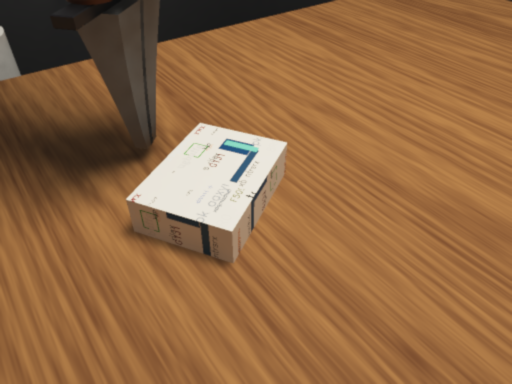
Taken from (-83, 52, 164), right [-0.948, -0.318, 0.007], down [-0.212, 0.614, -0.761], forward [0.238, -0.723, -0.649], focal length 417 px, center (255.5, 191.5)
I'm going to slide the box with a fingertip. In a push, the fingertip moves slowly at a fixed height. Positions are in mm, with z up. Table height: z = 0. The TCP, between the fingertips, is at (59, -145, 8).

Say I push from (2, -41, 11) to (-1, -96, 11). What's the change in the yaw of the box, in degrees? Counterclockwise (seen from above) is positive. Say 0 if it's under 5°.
0
